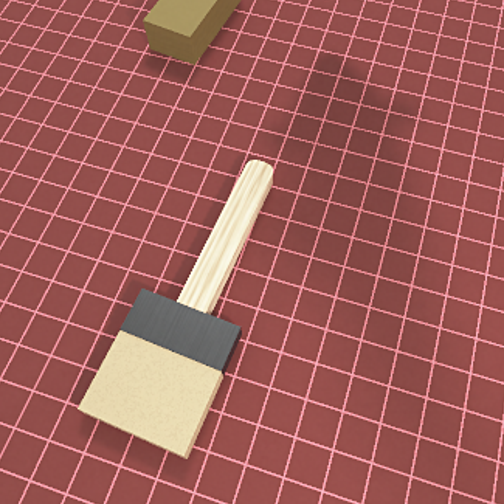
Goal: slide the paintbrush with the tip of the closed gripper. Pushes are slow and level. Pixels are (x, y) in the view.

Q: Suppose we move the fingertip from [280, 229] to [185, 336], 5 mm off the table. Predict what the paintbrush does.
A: It slides along with almost no turn.
